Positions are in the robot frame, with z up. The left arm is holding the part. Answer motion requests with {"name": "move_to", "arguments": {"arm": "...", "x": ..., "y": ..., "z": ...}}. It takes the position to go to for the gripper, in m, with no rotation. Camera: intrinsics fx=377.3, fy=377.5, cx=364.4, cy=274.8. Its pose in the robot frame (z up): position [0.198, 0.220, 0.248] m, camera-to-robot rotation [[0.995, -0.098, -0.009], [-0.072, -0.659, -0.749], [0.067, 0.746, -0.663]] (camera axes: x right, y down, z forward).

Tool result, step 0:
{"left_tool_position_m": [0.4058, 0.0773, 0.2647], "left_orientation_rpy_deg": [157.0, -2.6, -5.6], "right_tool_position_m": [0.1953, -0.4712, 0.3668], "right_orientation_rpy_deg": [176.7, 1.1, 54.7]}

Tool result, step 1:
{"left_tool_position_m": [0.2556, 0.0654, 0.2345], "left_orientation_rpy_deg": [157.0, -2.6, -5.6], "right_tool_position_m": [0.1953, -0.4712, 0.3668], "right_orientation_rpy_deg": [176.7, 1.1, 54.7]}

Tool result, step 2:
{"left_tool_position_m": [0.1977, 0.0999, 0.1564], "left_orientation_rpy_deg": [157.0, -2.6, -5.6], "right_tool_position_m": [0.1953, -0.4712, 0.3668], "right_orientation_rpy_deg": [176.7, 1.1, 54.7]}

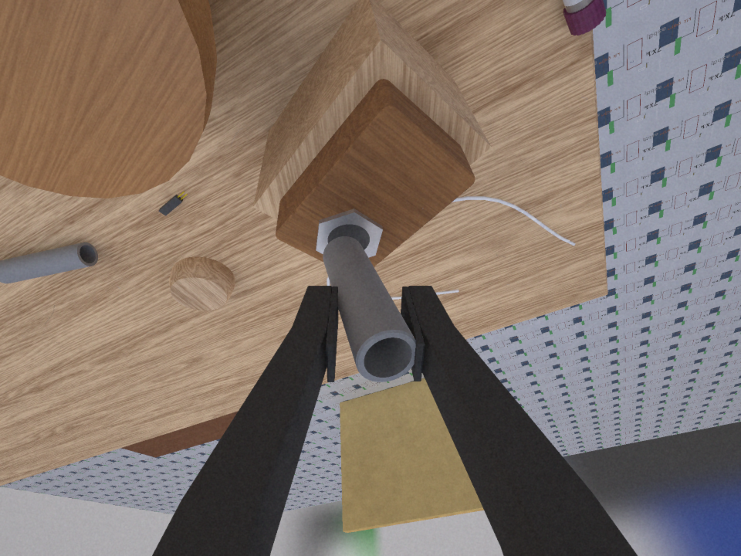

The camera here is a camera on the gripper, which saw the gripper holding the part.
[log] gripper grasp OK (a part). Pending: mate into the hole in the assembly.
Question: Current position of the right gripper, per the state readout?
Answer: [0.1953, -0.4712, 0.3668]
